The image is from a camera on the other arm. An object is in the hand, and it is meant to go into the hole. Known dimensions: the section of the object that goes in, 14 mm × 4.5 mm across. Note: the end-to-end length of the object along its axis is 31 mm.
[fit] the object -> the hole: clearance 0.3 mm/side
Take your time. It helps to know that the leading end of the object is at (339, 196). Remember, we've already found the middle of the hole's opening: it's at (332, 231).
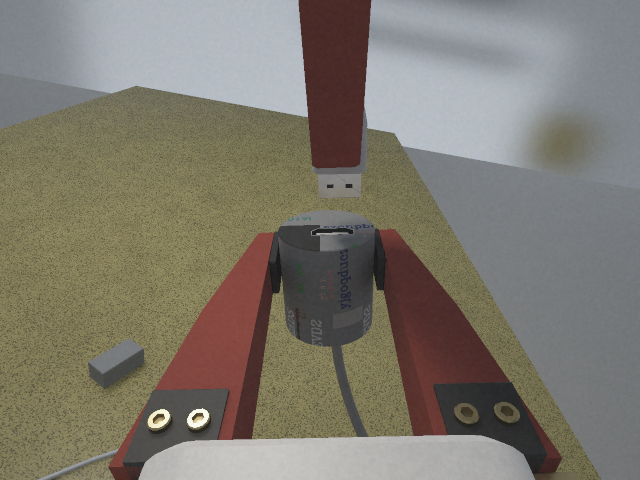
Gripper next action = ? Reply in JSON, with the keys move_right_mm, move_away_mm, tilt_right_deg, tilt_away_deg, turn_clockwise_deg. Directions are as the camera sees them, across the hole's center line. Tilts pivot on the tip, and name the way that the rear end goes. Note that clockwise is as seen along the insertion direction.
{"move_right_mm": -2.8, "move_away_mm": 0.1, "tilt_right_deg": 0, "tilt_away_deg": 0, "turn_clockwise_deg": -3}
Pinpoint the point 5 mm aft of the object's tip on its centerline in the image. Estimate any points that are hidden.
(339, 181)
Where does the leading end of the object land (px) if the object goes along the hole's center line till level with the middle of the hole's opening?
(340, 231)
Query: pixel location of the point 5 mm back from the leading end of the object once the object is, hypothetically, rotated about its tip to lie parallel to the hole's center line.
(339, 181)
